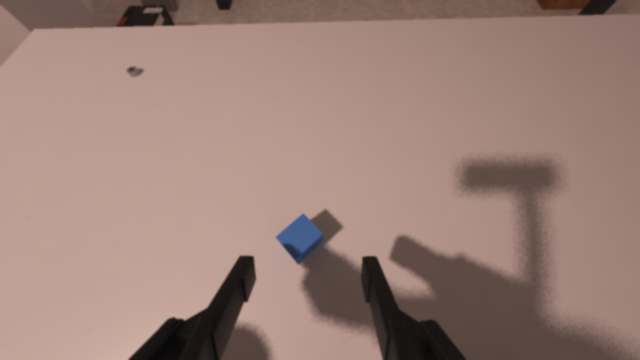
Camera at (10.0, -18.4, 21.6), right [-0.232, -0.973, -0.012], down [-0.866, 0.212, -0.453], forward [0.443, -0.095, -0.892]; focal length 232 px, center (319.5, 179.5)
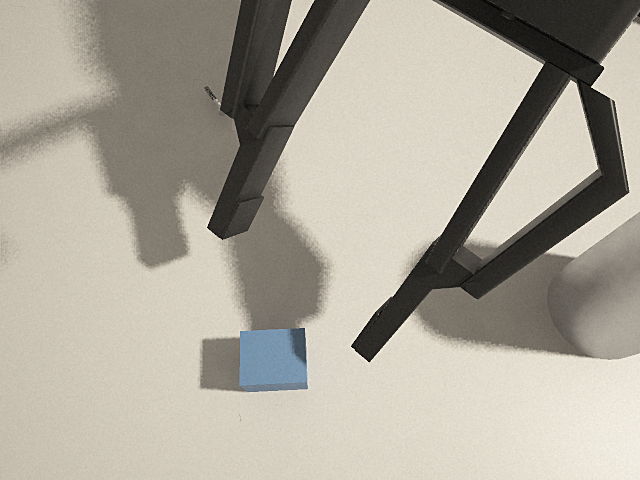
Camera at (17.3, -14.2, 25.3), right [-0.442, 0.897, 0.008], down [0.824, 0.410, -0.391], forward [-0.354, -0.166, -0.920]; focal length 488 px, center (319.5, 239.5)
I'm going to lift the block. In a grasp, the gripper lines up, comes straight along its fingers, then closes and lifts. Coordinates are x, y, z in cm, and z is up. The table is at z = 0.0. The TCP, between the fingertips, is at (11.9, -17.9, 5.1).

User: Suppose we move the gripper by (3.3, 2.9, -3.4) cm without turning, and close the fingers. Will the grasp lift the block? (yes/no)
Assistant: no

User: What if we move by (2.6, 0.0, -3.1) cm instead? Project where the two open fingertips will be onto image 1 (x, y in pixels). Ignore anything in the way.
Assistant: (261, 239) and (346, 240)

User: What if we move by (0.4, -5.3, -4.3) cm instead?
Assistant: (329, 253) and (411, 254)

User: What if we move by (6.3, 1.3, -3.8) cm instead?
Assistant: (244, 206) and (320, 206)
